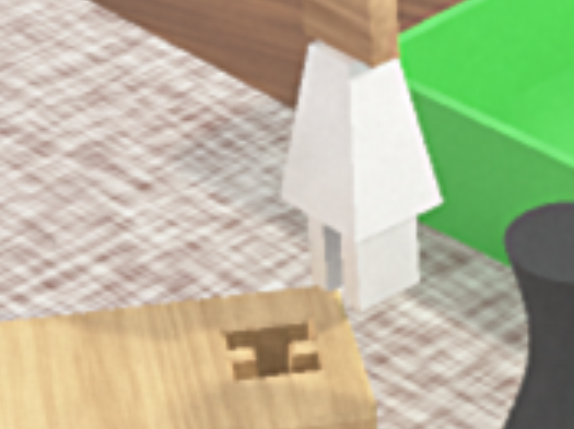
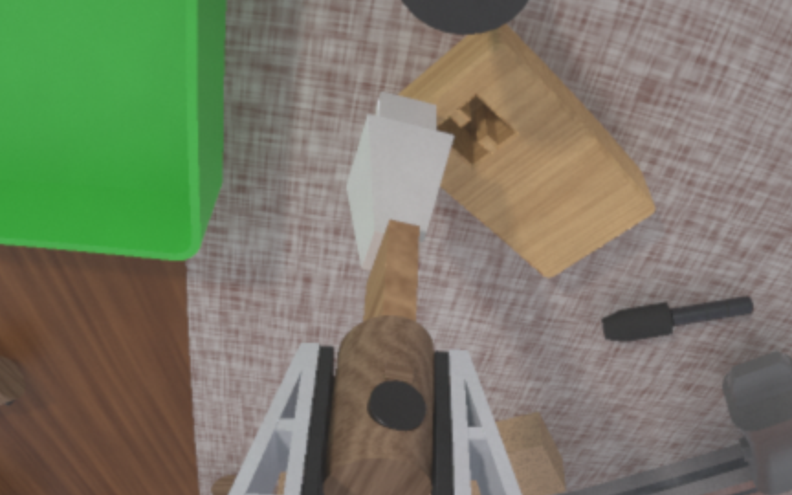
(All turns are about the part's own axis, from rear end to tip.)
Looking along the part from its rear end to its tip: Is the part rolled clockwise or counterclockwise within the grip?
clockwise
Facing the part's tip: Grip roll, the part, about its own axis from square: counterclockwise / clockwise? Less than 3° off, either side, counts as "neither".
counterclockwise
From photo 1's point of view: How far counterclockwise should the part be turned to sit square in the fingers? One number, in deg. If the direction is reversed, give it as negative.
13
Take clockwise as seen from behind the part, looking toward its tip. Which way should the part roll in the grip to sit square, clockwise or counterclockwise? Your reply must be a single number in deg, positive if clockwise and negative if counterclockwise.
-13
